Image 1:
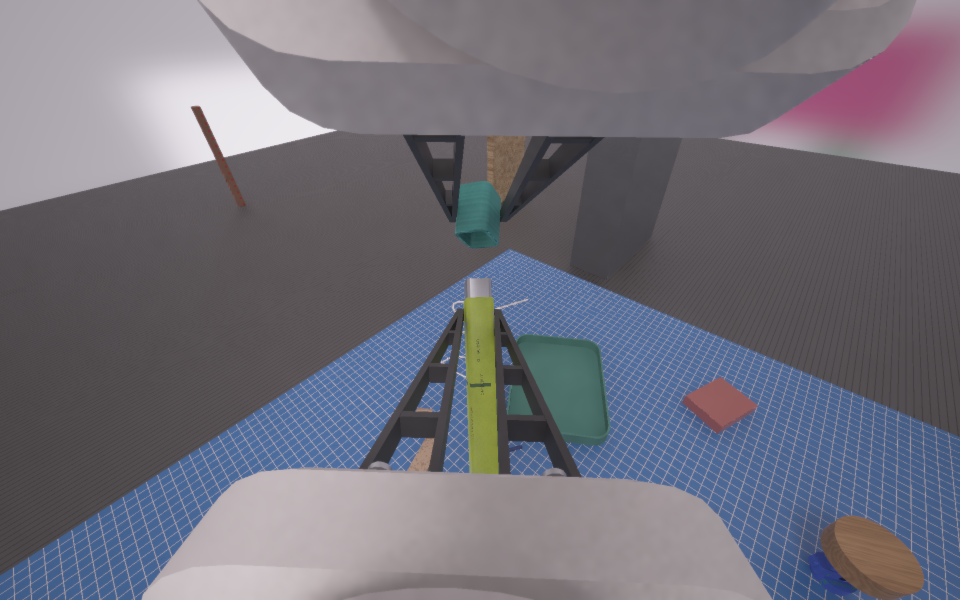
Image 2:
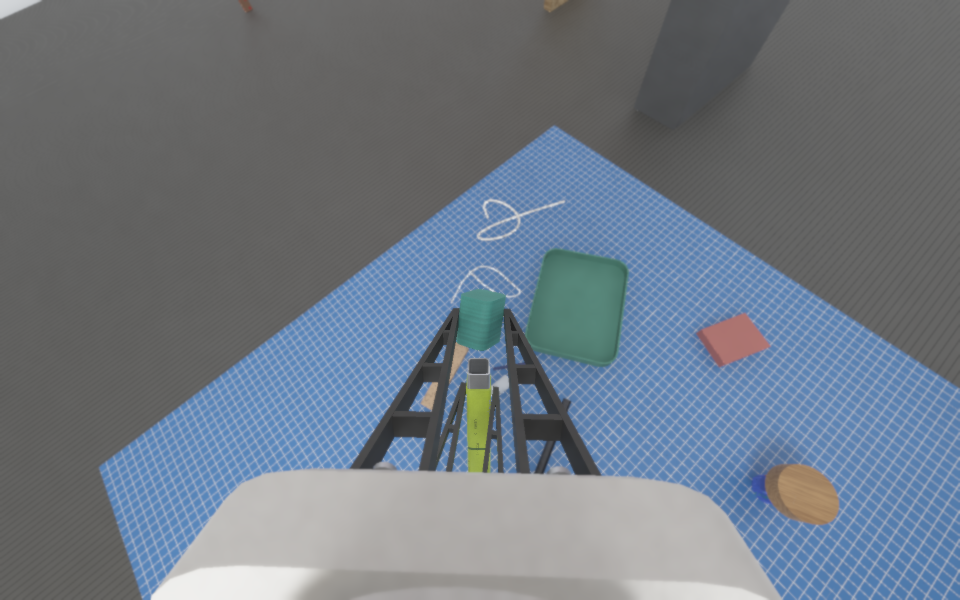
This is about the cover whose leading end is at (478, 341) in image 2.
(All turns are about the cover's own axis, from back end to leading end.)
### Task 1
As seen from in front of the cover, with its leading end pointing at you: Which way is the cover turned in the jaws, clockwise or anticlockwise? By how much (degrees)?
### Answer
anticlockwise, 27°

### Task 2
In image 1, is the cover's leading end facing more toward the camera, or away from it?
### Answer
toward

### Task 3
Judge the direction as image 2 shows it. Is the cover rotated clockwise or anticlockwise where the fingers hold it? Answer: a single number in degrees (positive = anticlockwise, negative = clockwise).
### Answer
-27

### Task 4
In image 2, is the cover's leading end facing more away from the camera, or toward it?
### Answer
away

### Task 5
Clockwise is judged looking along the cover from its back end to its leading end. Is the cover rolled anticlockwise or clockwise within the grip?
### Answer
clockwise
